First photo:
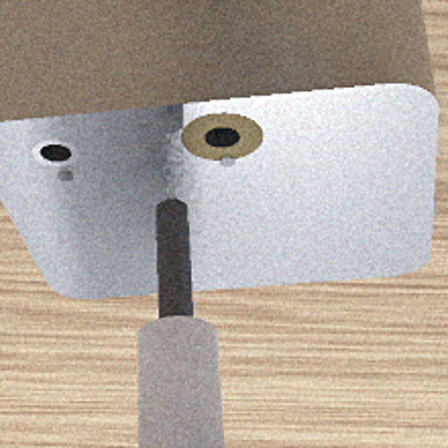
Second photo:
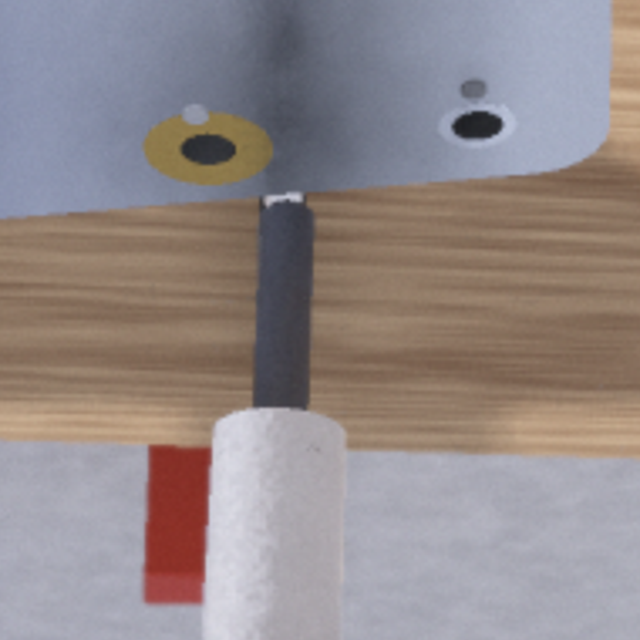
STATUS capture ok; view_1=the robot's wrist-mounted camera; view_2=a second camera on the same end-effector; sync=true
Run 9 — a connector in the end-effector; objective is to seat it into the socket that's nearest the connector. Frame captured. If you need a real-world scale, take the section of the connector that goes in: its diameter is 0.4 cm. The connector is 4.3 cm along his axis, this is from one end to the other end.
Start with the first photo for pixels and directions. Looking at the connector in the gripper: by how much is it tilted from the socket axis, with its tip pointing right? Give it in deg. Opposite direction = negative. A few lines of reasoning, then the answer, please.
Tip at (171, 204)
30 mm back along its center line: (180, 436)
If it were straight, that would be at (170, 441)
The difference has a component of 10.6 px right
At about 9.35 px/mm, that's 10.6 / 9.35 = 1.1 mm
Its tail end leans asin(1.1 / 30) = 2° that way, so its tip points left
So: -2
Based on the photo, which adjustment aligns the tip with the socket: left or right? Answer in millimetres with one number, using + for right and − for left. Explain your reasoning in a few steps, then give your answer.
Tip at (171, 204), socket at (222, 137)
Gap along the axis ≈ 7.6 mm
Pushed straight in, it lands at (171, 153)
Its miss has a component of 50.6 px left
Scale that way ≈ 8.05 px/mm
Offset = 50.6 / 8.05 = 6.3 mm
So: 6.3
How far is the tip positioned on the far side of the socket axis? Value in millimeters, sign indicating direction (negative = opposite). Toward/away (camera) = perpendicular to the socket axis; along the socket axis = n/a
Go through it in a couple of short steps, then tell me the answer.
The first photo: tip at (171, 204), socket at (222, 137)
The second photo: tip at (288, 208), socket at (208, 149)
Let g be the gap along the axis, d the offset away from the first photo's camera, and s the offset to the right in the first photo
s ≈ -6.3 mm
In the first photo it looks 8.1 mm out along the axis: 0.81 g + 0.58 d + 0.02 s = 8.1
In the second photo it looks 4.3 mm out along the axis: 0.83 g - 0.56 d + 0.03 s = 4.3
Solving: g = 7.7 mm, d = 3.4 mm
So: 3.4
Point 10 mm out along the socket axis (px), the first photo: (224, 206)
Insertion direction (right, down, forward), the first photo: [0.00, -0.84, 0.54]
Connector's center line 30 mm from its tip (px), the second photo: (272, 601)
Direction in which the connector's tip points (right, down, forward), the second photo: [0.04, -0.88, 0.47]
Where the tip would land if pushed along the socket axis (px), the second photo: (287, 124)
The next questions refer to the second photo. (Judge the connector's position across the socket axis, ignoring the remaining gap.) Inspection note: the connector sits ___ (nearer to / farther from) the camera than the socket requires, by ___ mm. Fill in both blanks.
Nearer to, 3.5 mm
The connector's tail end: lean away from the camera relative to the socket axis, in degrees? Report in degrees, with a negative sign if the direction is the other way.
3
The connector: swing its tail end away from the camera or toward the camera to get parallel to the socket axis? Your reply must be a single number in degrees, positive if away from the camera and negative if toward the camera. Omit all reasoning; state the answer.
-3
